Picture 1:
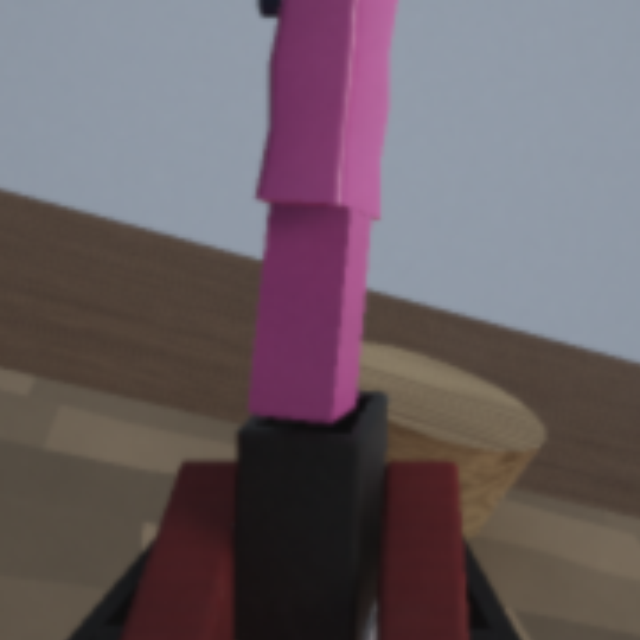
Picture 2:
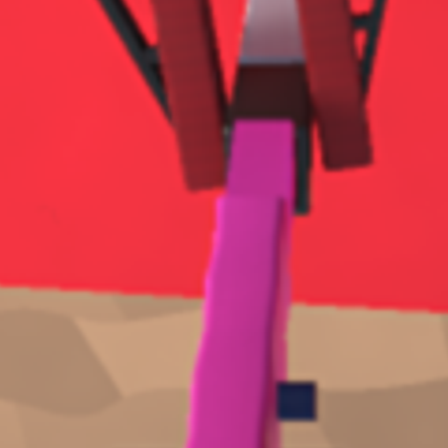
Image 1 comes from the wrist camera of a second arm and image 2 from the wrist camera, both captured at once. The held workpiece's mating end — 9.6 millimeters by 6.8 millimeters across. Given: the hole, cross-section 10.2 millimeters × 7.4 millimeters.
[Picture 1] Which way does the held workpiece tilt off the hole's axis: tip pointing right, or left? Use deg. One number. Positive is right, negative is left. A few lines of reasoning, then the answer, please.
Tip at [304, 411]
30 mm back along its center line: [337, 54]
If it were straight, that would be at [316, 44]
The difference has a component of 20.9 px right
At about 11.91 px/mm, that's 20.9 / 11.91 = 1.8 mm
Its back end leans asin(1.8 / 30) = 3° that way, so its tip points left
Answer: -3
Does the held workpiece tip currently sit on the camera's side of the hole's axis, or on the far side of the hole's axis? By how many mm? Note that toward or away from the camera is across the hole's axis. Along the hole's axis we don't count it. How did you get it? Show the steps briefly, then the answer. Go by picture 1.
Picture 1: tip at [304, 411], hole at [317, 409]
Picture 2: tip at [266, 149], hole at [267, 174]
Let g be the gap along the axis, d the offset away from picture 1's camera, and s the offset to the right in picture 1
s ≈ -1.1 mm
In picture 1 it looks -0.2 mm out along the axis: 0.95 g + 0.31 d = -0.2
In picture 2 it looks -3.0 mm out along the axis: 0.56 g + 0.77 d + 0.3 s = -3.0
Solving: g = 1.2 mm, d = -4.3 mm
Answer: 4.3 mm to the camera's side
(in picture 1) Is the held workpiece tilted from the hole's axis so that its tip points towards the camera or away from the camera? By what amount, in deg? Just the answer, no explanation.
10° towards
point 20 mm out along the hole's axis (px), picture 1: [325, 178]
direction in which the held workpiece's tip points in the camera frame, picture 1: [-0.08, 0.98, -0.17]
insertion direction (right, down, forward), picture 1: [-0.04, 1.00, 0.02]
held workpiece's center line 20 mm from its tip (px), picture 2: [253, 277]
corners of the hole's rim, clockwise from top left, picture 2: [235, 139], [296, 139], [298, 207], [240, 208]
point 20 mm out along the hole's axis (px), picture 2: [256, 277]
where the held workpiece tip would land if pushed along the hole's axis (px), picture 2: [266, 143]
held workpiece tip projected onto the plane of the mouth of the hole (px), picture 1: [303, 426]
